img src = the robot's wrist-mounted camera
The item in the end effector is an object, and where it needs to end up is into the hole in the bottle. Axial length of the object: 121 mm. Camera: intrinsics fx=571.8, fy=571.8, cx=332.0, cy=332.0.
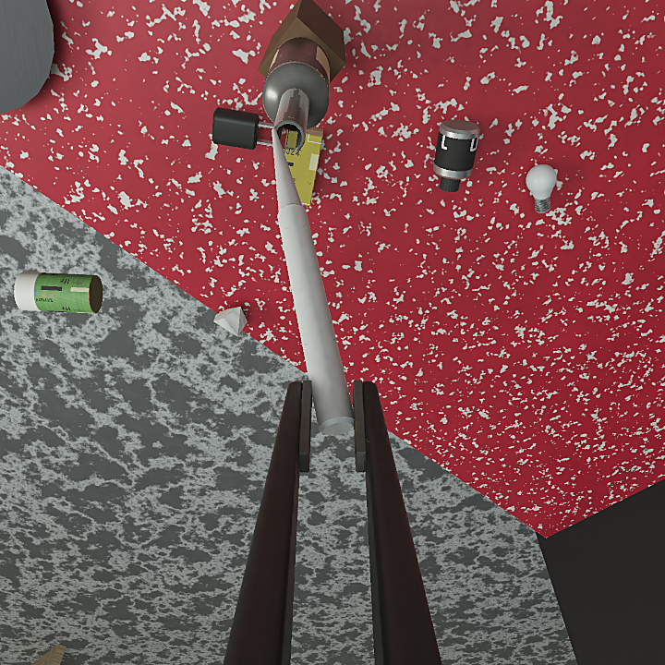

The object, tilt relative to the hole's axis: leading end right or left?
Left

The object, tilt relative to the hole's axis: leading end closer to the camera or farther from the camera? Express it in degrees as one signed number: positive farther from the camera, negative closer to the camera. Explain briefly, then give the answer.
Leading end at (273, 130)
50 mm back along its center line: (294, 227)
If it were straight, that would be at (260, 184)
The difference has a component of 38.0 px farther from the camera
At about 2.97 px/mm, that's 38.0 / 2.97 = 12.8 mm
Its tail end leans asin(12.8 / 50) = 15° that way, so its leading end points closer to the camera
So: -15

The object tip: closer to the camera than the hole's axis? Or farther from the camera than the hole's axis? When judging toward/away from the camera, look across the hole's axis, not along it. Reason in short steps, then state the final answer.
Leading end at (273, 130), hole at (288, 137)
Gap along the axis ≈ 3.4 mm
Pushed straight in, it lands at (274, 127)
Its miss has a component of 5.5 px closer to the camera
Scale that way ≈ 2.65 px/mm
Offset = 5.5 / 2.65 = 2.1 mm
So: Closer
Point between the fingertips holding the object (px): (332, 389)
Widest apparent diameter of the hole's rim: 27 px
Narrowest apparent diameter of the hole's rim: 25 px
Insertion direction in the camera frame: [0.00, -0.60, 0.80]
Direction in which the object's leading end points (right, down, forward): [-0.19, -0.81, 0.55]
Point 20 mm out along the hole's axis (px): (285, 156)
